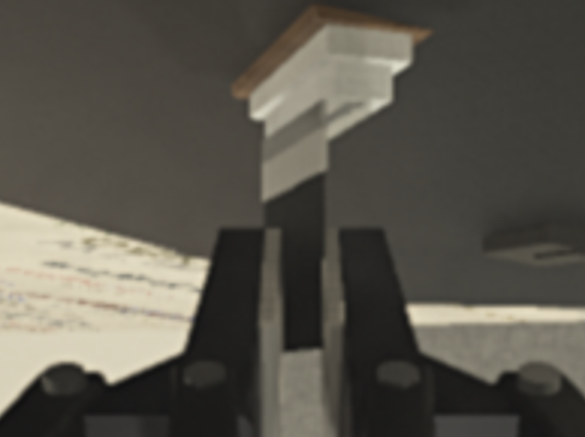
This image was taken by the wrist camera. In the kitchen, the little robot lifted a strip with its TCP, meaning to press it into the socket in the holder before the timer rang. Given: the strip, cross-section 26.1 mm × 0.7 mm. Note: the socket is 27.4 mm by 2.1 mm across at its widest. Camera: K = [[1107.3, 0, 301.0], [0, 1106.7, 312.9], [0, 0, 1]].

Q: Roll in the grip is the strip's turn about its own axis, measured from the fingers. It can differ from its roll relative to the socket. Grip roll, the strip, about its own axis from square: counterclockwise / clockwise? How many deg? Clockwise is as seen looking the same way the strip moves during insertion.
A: Clockwise, 20.2 degrees
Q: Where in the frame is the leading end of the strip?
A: (292,121)
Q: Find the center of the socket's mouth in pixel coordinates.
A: (322,125)
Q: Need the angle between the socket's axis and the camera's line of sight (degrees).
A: 76.3 degrees
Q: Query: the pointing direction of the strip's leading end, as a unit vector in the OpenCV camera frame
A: [0.00, -1.00, 0.07]
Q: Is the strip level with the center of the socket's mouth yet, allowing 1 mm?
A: Yes
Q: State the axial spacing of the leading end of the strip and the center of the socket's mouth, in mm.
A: 0 mm
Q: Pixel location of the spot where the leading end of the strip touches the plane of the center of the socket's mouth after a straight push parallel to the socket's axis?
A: (292,119)
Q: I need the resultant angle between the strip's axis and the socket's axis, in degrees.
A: 0.5 degrees
